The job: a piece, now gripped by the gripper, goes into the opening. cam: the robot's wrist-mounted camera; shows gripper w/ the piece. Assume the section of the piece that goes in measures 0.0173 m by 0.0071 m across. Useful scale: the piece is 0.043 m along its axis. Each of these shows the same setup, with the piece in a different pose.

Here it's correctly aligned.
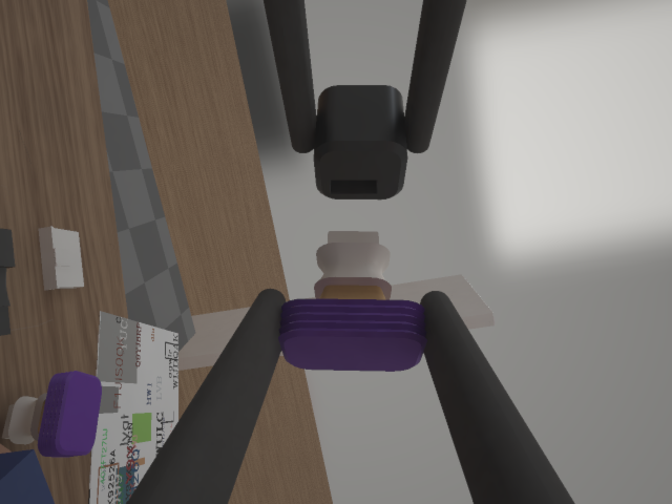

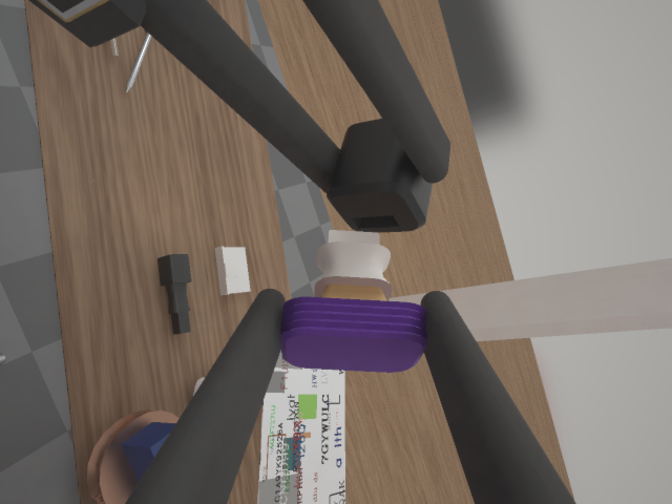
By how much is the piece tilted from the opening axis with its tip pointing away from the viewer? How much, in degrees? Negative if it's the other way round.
7.8

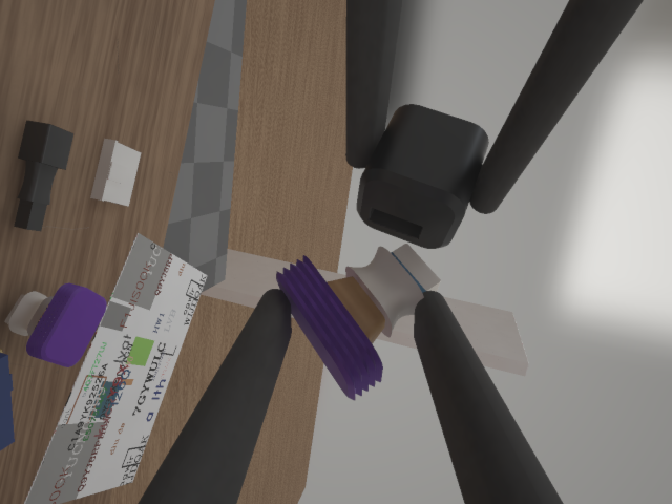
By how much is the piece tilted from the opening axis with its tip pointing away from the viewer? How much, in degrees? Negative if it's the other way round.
-6.3

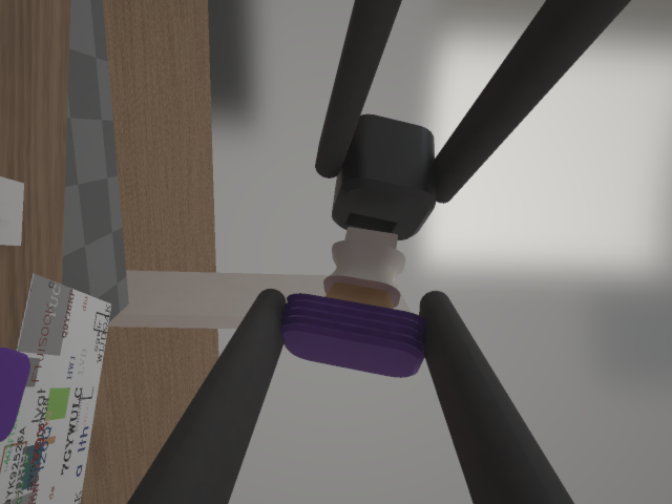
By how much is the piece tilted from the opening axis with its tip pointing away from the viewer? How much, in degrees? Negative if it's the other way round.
-1.8
